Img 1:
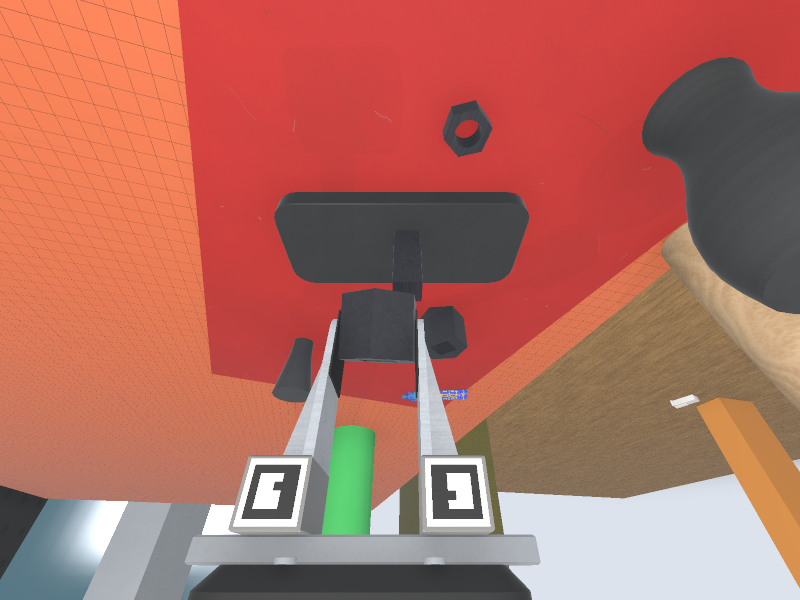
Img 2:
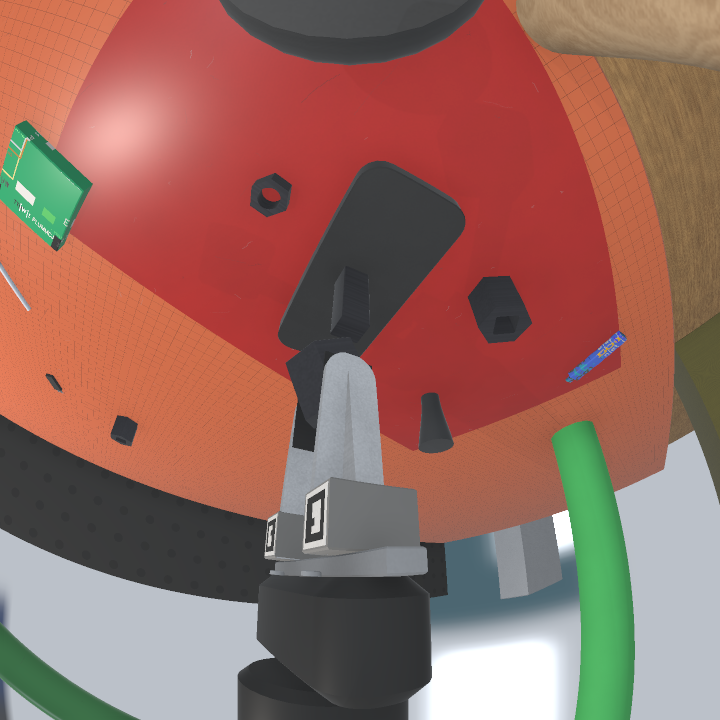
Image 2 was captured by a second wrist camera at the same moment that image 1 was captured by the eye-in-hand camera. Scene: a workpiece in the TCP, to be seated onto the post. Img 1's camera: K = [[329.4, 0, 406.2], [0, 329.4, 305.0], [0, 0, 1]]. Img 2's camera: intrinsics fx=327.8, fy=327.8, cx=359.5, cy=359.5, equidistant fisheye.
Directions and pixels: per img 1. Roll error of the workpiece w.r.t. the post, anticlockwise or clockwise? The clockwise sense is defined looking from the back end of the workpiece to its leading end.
Anticlockwise
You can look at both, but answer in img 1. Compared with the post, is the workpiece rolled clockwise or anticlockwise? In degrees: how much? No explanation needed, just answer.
Anticlockwise, 4 degrees
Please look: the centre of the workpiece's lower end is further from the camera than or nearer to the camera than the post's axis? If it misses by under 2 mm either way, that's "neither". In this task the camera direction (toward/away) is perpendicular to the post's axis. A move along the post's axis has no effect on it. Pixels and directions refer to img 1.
Nearer
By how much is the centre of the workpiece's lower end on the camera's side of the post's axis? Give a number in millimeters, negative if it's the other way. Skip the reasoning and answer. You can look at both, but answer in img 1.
7
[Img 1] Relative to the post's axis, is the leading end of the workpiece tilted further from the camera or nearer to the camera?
Nearer
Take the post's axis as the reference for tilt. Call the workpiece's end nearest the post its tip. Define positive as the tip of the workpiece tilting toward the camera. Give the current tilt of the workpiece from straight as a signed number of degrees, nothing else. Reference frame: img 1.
27
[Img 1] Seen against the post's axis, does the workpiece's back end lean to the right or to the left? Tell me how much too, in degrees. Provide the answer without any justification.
Left, 1 degree
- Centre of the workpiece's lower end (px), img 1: (381, 298)
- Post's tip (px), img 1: (407, 292)
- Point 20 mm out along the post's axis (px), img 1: (407, 330)
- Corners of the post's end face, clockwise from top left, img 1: (392, 282), (422, 282), (421, 301), (393, 301)
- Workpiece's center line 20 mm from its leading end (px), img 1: (378, 349)
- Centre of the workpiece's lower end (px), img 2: (320, 357)
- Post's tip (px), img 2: (350, 329)
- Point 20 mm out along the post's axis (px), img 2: (349, 368)
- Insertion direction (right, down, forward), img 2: [0.00, -0.78, 0.63]
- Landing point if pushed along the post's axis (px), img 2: (322, 338)
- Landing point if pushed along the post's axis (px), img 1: (382, 279)
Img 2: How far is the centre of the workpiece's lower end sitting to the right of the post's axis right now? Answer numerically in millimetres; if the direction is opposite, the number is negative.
-11
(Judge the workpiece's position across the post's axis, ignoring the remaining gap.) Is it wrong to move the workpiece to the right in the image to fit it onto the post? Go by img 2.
No
